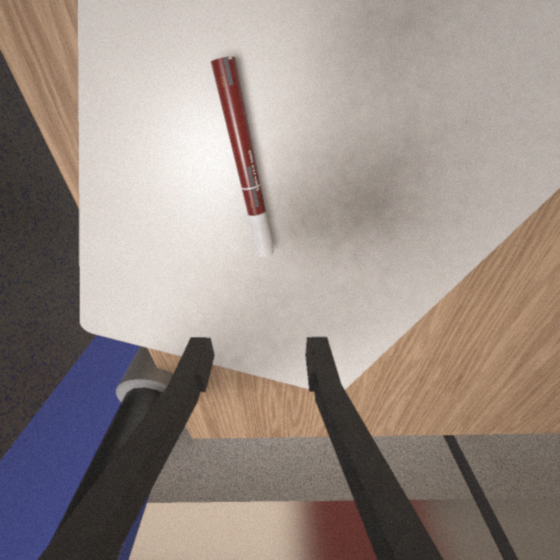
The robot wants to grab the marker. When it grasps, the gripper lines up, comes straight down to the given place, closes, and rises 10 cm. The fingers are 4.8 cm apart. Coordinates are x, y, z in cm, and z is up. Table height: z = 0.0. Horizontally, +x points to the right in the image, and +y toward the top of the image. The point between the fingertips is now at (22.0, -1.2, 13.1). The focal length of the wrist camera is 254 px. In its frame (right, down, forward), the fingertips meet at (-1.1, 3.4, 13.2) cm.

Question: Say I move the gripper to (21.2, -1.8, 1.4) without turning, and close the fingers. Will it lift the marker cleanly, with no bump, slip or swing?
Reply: No

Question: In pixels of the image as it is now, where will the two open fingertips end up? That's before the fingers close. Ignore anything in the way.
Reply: (232, 248) and (285, 248)

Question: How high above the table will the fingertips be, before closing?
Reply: 1.4 cm

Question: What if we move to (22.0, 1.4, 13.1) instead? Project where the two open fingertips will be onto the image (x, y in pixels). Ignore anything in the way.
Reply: (204, 308) and (309, 308)

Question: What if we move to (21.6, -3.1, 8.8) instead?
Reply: (223, 315) and (292, 315)

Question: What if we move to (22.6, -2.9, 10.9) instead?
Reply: (233, 336) and (310, 336)

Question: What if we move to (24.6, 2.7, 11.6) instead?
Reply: (260, 267) and (361, 267)

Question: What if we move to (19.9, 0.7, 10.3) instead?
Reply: (180, 284) and (265, 284)

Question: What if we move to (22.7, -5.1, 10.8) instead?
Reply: (238, 356) and (309, 356)

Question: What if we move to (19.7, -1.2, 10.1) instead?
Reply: (186, 307) and (264, 307)

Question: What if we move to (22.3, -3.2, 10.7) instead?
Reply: (230, 337) and (305, 337)
